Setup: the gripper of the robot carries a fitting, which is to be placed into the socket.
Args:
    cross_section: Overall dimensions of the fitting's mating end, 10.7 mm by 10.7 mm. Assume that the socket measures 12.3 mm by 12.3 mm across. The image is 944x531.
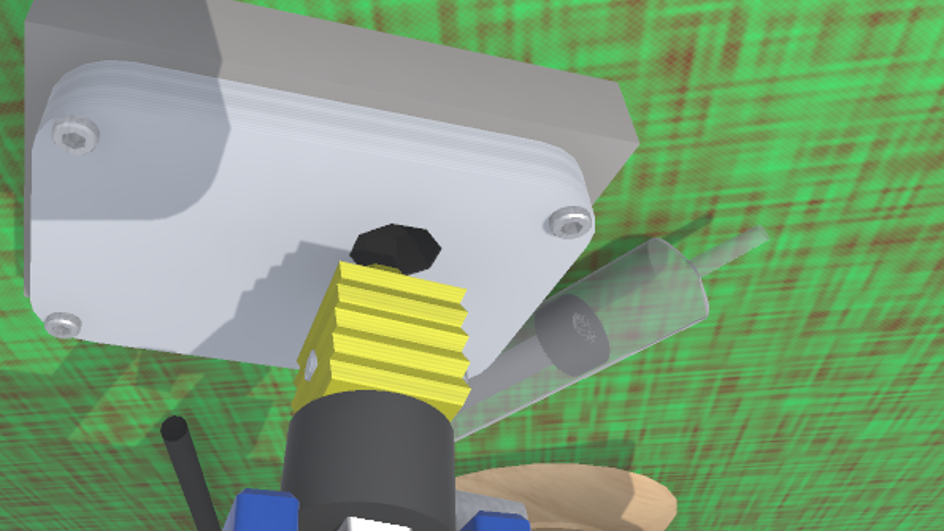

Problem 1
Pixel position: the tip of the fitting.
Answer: [378, 282]
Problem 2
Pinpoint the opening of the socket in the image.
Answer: [395, 252]
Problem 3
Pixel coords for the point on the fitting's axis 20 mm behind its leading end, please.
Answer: [371, 409]
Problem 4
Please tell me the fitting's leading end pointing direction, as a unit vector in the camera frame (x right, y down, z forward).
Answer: [0.09, -0.69, 0.72]
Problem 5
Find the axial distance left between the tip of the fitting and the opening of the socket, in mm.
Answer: 3
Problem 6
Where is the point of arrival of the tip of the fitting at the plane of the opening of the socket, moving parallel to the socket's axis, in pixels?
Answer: [377, 263]
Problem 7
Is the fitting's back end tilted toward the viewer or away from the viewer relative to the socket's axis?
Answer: toward
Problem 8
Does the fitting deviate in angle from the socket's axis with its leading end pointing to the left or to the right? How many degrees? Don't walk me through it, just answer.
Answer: 5° right
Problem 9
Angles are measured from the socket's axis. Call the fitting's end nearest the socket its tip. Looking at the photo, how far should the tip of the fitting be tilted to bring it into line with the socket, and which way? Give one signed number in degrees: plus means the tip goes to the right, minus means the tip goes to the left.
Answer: -5°
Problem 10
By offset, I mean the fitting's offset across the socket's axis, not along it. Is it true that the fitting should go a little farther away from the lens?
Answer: No
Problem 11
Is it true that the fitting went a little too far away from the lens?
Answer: Yes
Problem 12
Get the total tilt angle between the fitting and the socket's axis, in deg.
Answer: 5
